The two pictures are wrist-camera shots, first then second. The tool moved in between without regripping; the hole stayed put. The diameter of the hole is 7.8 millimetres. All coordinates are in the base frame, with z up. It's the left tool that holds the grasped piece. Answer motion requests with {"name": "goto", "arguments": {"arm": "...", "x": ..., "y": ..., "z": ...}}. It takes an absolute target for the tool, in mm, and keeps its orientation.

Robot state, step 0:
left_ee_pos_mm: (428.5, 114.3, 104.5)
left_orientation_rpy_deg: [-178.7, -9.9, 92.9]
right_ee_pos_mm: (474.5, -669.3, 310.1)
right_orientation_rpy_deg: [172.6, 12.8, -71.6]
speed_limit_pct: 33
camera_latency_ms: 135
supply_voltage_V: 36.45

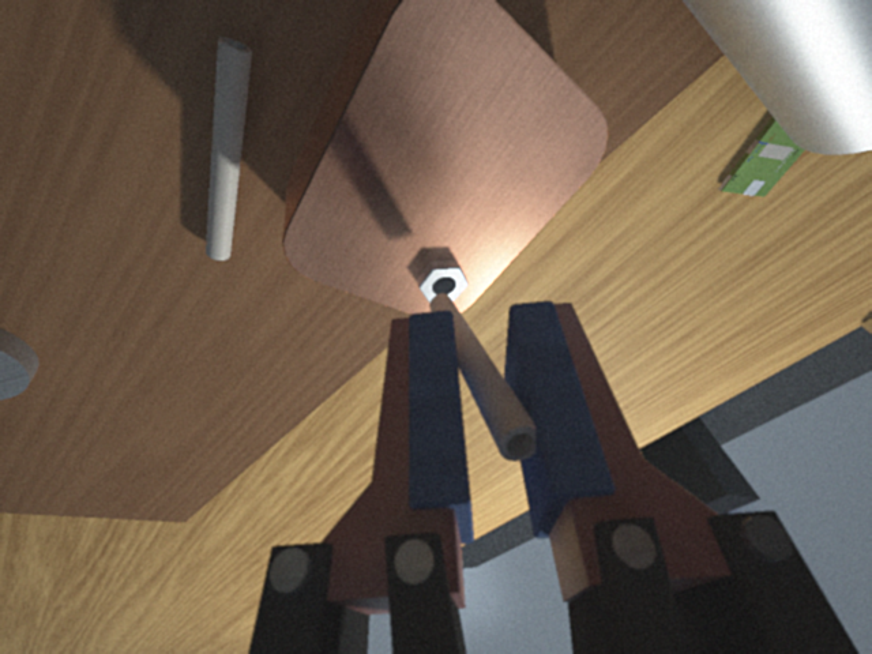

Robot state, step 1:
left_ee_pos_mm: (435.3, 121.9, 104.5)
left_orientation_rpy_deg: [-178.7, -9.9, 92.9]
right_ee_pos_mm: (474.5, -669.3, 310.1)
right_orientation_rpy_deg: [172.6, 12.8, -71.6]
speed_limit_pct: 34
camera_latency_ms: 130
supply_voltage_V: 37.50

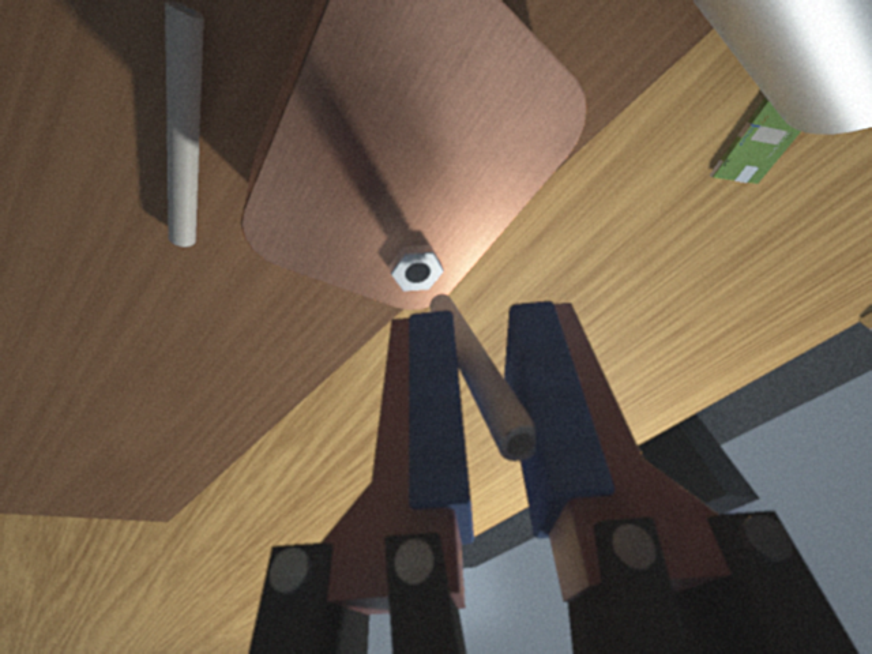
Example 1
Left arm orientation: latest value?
[-178.7, -9.9, 92.9]
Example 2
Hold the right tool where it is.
{"name": "goto", "arguments": {"arm": "right", "x": 474.5, "y": -669.3, "z": 310.1}}
